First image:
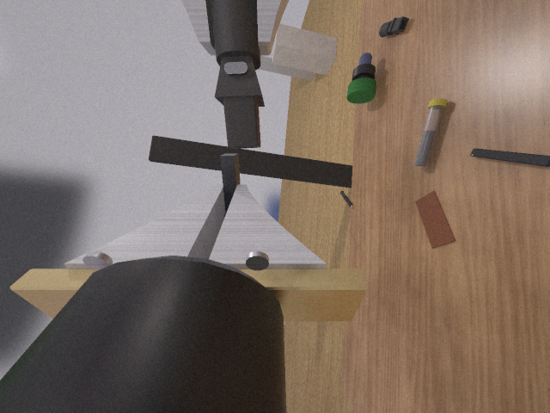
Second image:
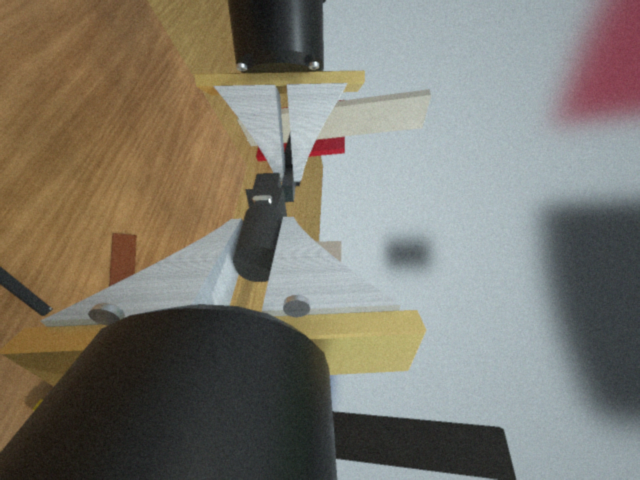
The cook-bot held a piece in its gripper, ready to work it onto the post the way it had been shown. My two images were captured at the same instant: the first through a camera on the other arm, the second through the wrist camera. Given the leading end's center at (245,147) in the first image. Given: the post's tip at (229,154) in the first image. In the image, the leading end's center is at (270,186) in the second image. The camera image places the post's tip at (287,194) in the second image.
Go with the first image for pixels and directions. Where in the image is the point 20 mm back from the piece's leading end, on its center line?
(241,95)
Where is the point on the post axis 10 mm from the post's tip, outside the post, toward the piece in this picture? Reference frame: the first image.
(228,131)
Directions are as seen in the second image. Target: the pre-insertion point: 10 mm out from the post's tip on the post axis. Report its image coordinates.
(286,202)
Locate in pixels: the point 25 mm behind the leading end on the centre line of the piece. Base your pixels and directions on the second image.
(266,214)
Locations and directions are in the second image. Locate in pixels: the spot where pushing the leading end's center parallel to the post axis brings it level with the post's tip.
(271,184)
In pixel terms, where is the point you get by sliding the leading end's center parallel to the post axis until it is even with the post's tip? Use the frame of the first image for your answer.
(246,155)
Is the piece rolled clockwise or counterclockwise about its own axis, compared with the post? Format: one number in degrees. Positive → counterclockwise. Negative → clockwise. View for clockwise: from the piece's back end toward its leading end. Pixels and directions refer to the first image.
0
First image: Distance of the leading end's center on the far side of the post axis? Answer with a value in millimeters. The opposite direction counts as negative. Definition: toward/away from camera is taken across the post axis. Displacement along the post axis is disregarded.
-8
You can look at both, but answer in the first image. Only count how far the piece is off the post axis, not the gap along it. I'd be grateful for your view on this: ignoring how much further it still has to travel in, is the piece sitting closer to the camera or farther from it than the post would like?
closer
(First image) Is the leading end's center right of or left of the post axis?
Right
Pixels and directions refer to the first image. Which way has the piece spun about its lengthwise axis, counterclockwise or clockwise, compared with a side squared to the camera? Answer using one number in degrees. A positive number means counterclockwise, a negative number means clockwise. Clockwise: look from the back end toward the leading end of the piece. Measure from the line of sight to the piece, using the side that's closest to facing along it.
-8
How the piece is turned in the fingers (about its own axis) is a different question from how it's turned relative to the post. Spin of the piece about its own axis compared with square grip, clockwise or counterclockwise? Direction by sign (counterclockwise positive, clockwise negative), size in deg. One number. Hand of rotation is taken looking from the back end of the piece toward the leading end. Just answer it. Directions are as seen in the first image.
0
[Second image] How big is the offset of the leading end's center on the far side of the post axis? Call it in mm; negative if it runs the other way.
-3
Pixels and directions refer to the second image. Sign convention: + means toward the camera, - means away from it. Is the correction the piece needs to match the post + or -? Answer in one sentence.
The correction is -.
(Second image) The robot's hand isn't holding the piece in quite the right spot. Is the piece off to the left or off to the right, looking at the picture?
It's off to the left.
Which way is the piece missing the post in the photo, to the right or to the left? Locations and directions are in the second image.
It's missing it to the left.
